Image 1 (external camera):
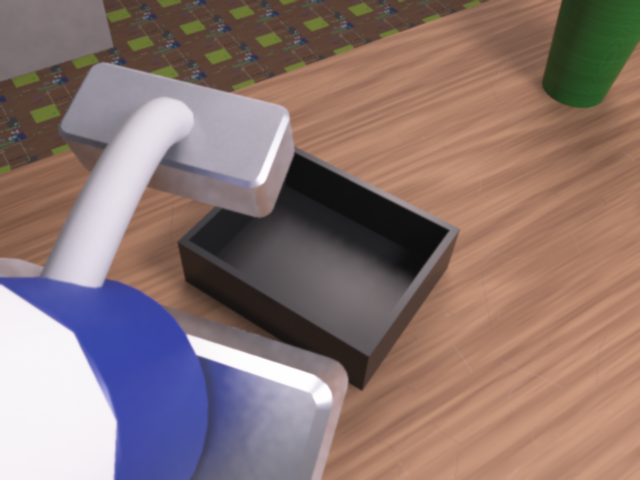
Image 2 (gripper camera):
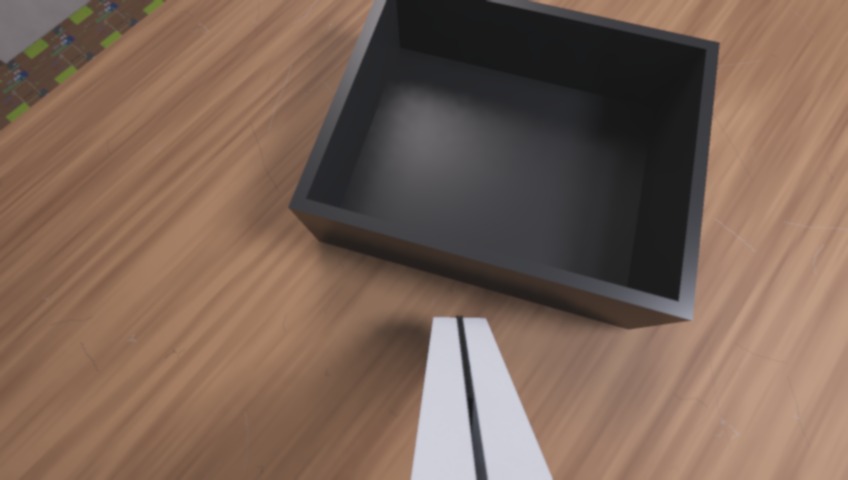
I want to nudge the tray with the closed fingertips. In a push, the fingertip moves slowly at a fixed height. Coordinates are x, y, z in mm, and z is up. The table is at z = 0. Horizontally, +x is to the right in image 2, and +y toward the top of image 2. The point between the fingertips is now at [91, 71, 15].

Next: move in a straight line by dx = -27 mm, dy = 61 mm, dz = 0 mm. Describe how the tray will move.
It slides, and turns clockwise by about 25° (seen from above).
